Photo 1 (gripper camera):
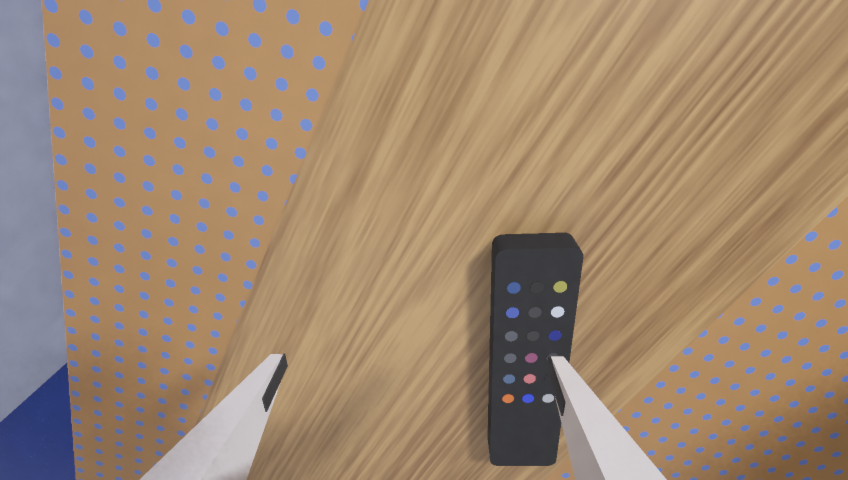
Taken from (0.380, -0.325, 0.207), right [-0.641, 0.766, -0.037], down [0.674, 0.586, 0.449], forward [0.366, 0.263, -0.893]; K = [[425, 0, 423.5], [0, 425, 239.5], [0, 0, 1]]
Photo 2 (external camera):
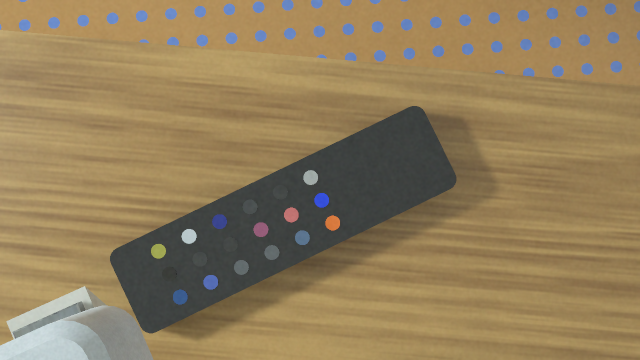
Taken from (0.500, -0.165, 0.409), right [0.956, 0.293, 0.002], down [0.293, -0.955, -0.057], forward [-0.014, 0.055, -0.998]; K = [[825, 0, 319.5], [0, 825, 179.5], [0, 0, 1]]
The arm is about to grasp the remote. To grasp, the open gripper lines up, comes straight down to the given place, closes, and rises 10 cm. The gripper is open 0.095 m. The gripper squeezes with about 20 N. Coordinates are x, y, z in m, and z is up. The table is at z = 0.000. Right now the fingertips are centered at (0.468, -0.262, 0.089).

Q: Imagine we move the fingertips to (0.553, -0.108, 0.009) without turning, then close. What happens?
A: The fingers miss it, and close on air.
